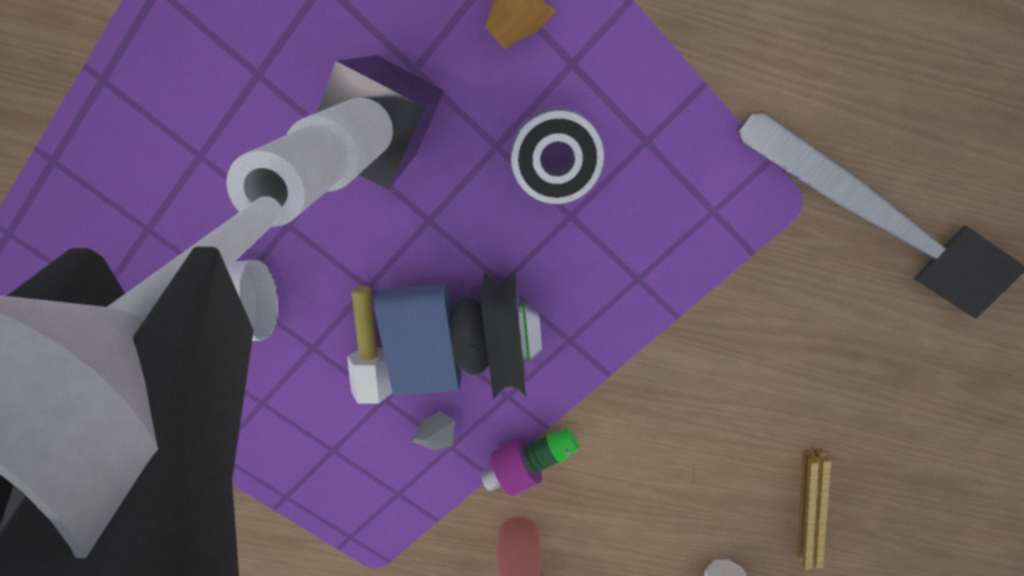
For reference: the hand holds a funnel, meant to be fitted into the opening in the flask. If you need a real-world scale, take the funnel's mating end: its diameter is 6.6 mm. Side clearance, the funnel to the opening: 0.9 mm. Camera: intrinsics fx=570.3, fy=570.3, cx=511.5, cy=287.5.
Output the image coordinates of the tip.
(268,209)
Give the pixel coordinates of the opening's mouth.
(265,189)
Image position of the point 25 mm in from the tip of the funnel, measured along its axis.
(201,265)
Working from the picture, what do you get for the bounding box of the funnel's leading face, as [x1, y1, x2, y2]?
[254, 196, 282, 221]
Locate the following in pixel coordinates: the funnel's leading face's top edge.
(265,196)
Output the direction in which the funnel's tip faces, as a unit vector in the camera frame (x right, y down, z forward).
[0.04, -0.47, 0.88]
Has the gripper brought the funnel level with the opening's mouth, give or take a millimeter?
yes
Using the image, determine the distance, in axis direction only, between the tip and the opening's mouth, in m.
0.000
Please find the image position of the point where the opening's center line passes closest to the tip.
(265,190)
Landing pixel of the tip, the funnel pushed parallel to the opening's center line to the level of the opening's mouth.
(269,208)
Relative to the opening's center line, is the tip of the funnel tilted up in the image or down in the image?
up
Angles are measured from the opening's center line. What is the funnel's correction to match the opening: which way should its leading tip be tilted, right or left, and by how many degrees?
Left, 2 degrees
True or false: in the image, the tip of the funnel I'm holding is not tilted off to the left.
True
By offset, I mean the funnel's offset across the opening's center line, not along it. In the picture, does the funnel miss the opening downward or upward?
It misses downward in the picture.
